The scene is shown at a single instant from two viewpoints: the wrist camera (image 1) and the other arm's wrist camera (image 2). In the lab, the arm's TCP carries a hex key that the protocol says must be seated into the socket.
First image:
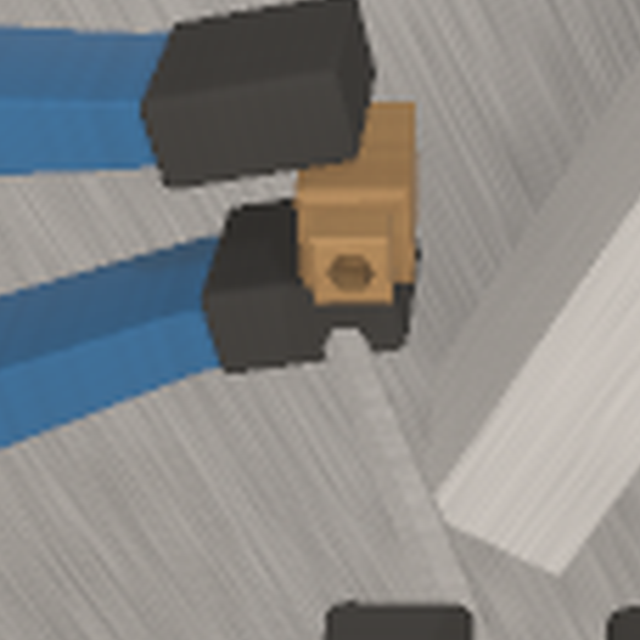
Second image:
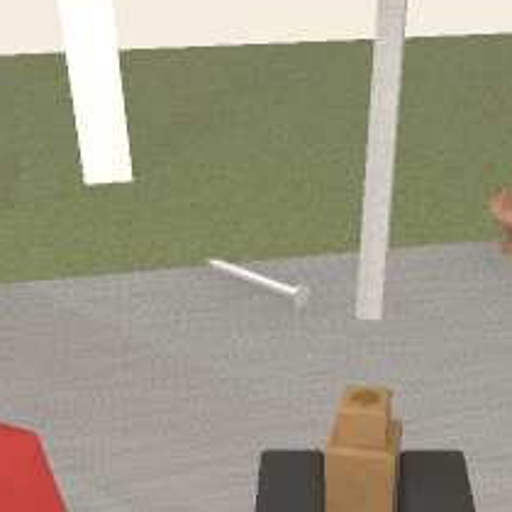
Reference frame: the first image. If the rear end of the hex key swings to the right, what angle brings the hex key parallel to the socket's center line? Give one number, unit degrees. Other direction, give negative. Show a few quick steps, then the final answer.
Tip at x=345, y=344
30 mm back along its center line: x=438, y=569
If it were straight, that would be at x=319, y=579
The difference has a component of 117.7 px to the right
At about 14.85 px/mm, that's 117.7 / 14.85 = 7.9 mm
Its rear end leans asin(7.9 / 30) = 15° that way, so its tip points to the left
Answer: -15

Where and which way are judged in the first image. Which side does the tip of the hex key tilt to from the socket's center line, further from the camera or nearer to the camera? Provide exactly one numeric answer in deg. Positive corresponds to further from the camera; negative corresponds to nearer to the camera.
2

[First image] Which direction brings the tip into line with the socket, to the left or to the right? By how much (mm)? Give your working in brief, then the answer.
Tip at x=345, y=344, socket at x=350, y=273
Gap along the axis ≈ 11.2 mm
Pushed straight in, it lands at x=352, y=273
Its miss has a component of 1.9 px to the right
Scale that way ≈ 12.01 px/mm
Offset = 1.9 / 12.01 = 0.2 mm
Answer: 0.2 mm left

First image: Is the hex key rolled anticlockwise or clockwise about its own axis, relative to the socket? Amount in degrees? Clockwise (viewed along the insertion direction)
Can't tell exactly from this view: somewhere between 15° clockwise and 16° anticlockwise. A closer look or another angle would help.

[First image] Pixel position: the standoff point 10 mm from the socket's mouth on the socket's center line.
x=343, y=335

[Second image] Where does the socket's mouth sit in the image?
x=366, y=397

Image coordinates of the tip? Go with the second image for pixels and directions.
x=369, y=318

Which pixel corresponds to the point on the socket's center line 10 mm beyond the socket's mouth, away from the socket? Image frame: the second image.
x=368, y=328

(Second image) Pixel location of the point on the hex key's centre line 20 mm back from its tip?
x=381, y=150

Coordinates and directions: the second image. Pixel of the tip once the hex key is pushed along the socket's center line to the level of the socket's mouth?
x=366, y=396

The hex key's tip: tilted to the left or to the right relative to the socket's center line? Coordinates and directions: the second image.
left

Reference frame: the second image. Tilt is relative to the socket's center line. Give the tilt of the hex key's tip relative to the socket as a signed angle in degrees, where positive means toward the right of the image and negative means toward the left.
-2°
